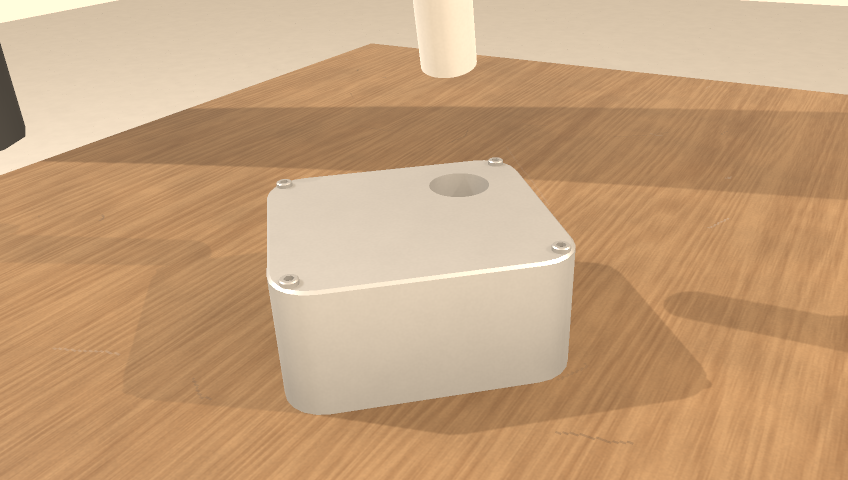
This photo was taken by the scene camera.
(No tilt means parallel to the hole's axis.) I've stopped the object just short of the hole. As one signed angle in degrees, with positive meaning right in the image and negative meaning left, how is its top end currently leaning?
-4°

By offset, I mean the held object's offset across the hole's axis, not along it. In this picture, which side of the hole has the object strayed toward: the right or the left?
It has strayed toward the left.

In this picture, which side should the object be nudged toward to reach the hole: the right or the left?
It should be nudged toward the right.

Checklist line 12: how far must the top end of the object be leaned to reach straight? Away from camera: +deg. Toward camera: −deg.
14°

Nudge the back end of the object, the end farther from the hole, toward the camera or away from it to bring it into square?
Away from it
